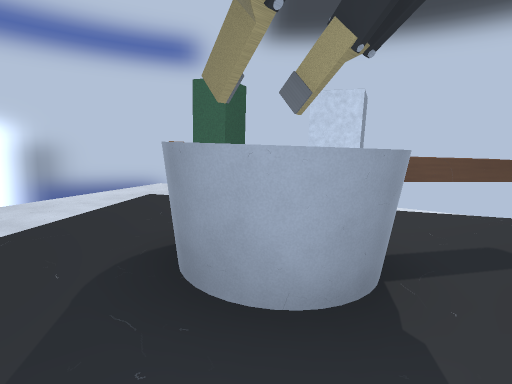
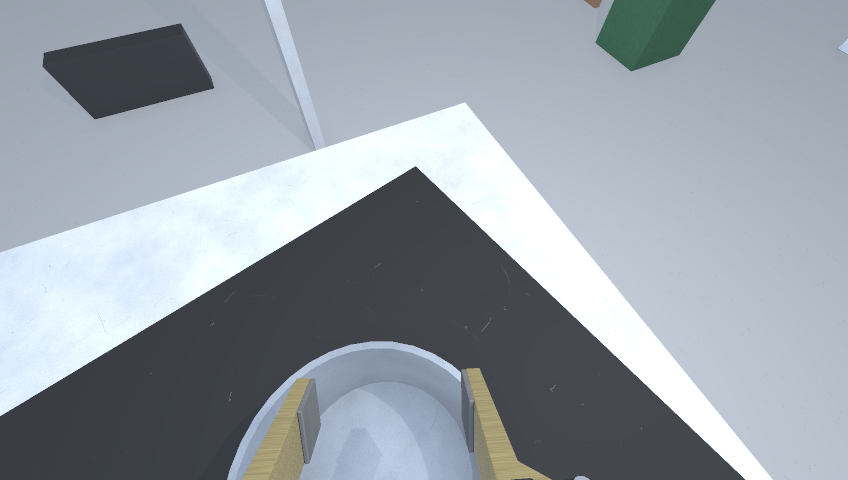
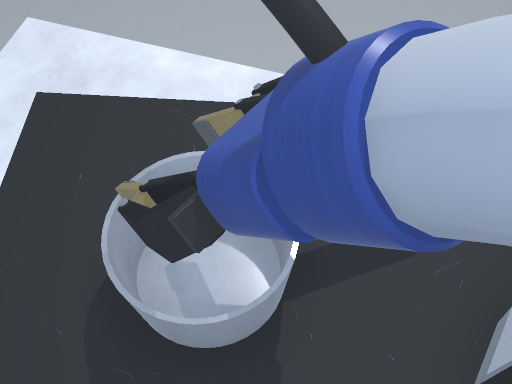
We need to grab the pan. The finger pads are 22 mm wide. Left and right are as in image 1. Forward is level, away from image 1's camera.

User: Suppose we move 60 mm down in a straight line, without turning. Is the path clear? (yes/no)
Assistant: no
